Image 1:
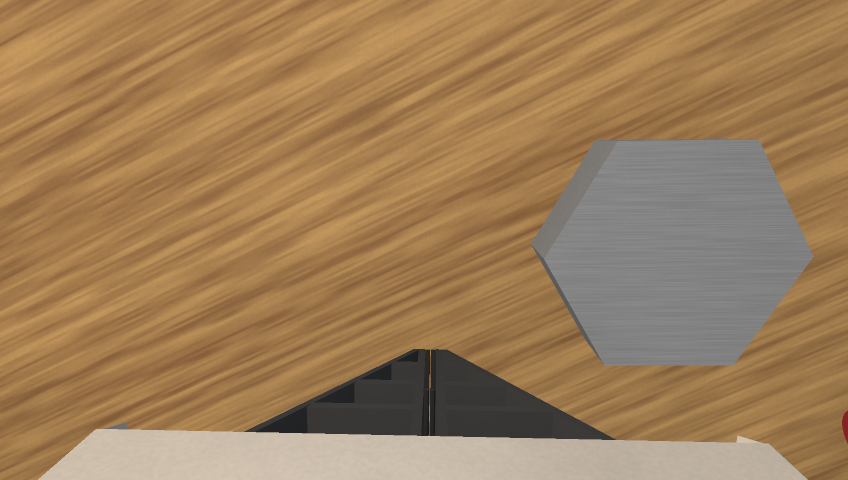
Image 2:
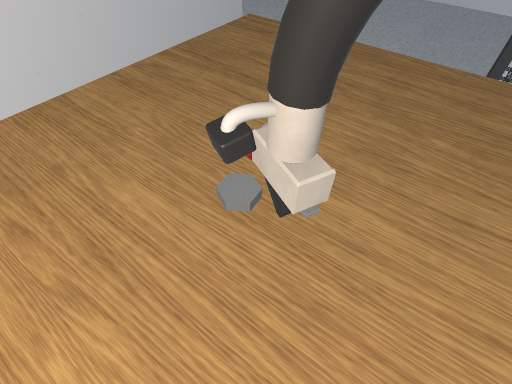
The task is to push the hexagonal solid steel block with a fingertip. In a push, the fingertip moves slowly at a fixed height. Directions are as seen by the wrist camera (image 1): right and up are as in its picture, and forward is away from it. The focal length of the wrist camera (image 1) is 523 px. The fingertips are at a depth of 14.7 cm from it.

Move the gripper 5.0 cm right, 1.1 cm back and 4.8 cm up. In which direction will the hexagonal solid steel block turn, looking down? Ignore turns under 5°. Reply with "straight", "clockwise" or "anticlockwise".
clockwise
